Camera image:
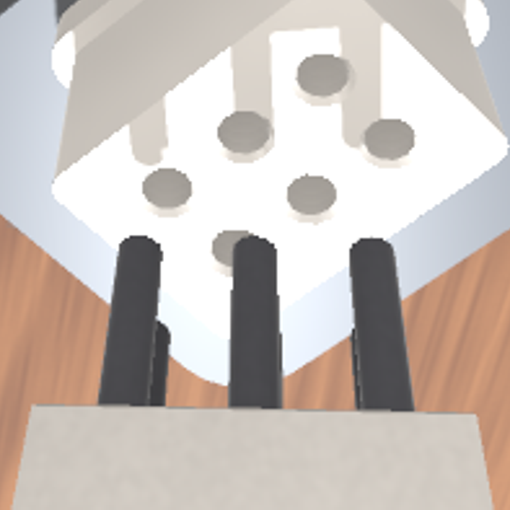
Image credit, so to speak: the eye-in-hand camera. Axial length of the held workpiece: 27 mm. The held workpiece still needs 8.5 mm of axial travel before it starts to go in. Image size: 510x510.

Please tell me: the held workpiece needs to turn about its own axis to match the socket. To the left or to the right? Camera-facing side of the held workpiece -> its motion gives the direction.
Left
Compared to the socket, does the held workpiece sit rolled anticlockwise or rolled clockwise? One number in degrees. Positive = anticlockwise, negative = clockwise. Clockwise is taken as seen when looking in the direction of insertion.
-39
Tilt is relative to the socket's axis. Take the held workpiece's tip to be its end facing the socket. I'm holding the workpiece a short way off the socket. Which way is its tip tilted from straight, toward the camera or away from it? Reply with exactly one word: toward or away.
toward
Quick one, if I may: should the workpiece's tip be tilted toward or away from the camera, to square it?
Away
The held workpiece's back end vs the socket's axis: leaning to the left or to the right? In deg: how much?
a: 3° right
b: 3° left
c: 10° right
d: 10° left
b
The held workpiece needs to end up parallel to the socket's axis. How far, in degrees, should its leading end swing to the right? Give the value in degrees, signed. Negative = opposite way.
-3
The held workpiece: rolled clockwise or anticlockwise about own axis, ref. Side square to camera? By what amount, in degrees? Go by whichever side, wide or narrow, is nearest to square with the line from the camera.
Anticlockwise, 2°
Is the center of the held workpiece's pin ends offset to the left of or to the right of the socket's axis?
Left
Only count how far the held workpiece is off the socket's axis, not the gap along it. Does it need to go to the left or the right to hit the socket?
right
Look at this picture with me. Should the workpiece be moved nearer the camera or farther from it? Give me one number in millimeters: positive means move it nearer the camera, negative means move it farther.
+2.4 mm
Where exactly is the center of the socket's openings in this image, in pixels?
(278, 168)
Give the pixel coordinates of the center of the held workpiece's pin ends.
(257, 294)
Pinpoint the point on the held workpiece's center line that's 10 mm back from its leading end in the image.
(257, 449)
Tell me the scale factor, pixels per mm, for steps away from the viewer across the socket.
10.4
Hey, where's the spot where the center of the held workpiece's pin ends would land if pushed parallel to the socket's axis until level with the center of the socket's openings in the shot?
(252, 195)
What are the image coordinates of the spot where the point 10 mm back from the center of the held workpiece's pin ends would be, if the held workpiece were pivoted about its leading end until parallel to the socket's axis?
(264, 444)
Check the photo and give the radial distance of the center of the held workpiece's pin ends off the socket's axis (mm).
3.2 mm
